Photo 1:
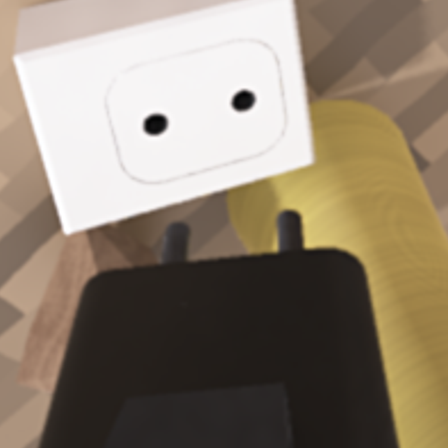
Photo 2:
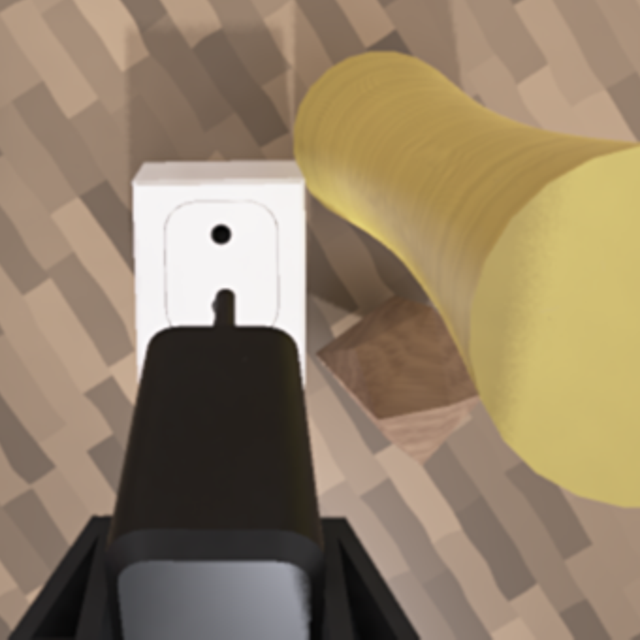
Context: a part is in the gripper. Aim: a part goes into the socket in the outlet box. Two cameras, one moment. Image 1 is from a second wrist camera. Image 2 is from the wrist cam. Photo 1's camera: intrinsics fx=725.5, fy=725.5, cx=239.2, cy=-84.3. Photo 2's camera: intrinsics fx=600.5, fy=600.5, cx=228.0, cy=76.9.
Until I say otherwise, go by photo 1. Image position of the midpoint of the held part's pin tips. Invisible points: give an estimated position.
(233, 223)
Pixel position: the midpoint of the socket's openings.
(200, 112)
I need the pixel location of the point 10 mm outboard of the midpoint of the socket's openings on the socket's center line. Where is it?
(209, 140)
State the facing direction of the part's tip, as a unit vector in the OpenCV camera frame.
[0.02, -0.32, 0.95]
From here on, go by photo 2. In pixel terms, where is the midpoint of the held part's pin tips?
(226, 333)
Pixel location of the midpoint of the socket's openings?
(221, 270)
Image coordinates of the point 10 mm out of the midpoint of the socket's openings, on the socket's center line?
(221, 286)
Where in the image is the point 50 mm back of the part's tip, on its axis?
(218, 621)
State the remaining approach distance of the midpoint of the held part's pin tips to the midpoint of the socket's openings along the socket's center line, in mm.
32 mm
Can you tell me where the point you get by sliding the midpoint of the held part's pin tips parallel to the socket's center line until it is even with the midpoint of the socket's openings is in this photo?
(226, 271)
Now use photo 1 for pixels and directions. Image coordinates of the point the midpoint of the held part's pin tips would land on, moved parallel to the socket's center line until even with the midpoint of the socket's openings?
(199, 117)
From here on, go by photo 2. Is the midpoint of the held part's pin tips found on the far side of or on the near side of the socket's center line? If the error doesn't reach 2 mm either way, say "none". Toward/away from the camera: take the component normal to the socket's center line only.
none
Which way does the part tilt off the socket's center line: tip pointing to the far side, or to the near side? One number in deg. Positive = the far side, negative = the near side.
-14
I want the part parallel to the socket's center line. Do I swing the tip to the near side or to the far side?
Far side
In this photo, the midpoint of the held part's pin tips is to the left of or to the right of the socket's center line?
Right
